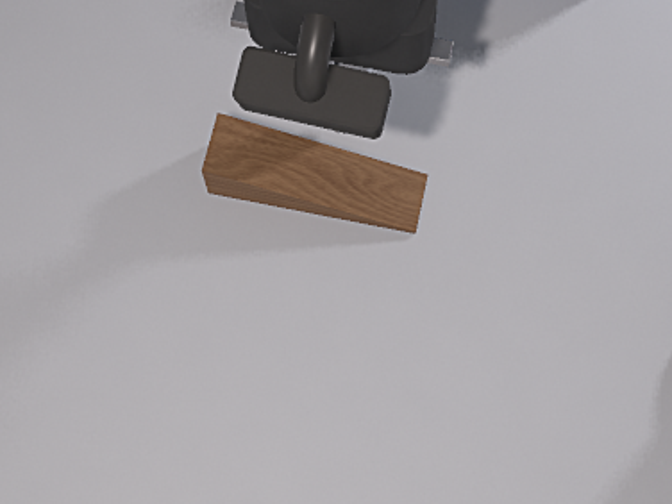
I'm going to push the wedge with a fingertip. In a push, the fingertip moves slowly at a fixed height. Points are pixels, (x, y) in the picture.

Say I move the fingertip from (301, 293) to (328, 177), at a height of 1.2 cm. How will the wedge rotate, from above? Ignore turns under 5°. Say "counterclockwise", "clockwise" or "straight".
counterclockwise
